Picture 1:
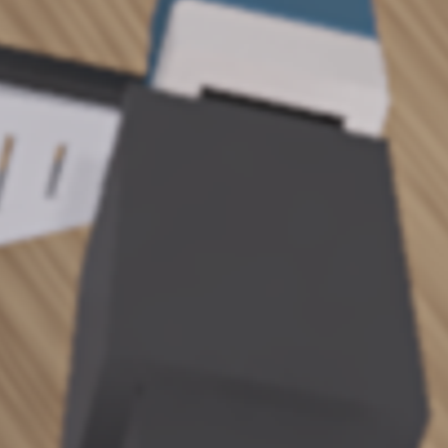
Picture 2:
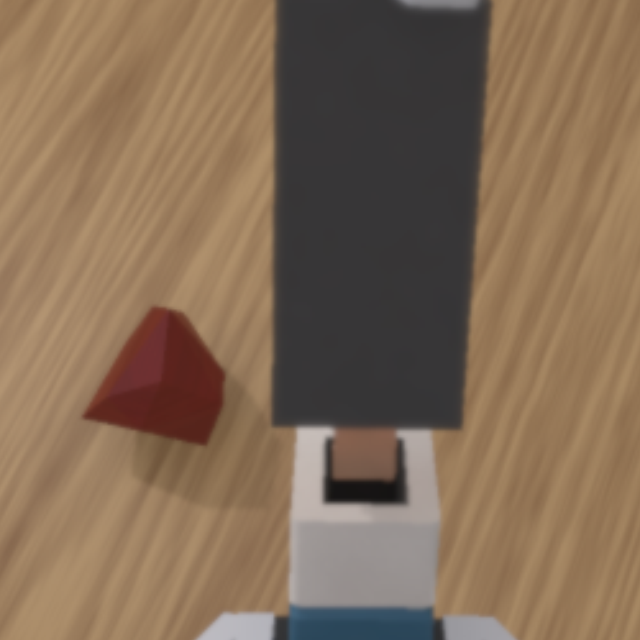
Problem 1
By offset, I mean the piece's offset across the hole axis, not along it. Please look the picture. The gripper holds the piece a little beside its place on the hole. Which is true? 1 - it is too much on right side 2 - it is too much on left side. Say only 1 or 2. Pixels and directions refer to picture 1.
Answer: 2
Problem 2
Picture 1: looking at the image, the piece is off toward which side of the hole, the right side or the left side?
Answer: the left side
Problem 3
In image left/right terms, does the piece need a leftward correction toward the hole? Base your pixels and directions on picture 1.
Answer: No
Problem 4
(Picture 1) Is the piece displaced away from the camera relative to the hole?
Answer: No
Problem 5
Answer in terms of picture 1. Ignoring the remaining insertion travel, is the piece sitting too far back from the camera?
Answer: No.
